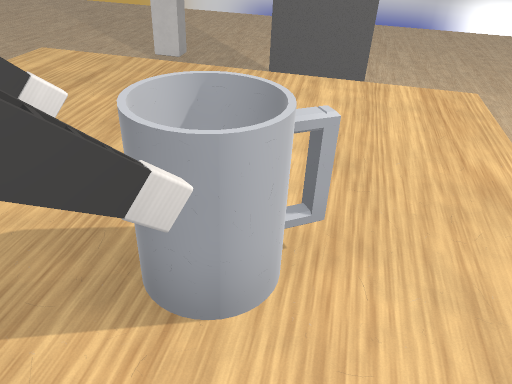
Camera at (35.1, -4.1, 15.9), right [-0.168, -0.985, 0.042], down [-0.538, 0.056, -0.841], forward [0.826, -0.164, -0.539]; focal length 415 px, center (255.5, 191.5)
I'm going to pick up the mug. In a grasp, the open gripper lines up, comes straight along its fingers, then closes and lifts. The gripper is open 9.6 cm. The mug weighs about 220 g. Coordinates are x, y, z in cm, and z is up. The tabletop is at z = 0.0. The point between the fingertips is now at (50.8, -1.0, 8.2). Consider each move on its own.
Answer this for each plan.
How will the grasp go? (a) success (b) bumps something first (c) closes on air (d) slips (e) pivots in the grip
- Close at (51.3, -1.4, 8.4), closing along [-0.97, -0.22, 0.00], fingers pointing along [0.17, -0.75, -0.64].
d
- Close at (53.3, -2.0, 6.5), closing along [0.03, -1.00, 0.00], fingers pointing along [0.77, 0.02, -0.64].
b
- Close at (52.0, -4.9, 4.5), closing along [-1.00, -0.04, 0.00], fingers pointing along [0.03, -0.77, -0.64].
a
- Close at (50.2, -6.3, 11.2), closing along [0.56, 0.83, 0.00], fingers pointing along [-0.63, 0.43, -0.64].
c
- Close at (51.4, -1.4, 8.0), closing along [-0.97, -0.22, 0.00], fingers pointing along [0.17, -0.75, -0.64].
d
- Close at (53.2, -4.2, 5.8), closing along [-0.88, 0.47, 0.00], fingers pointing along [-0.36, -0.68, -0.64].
a
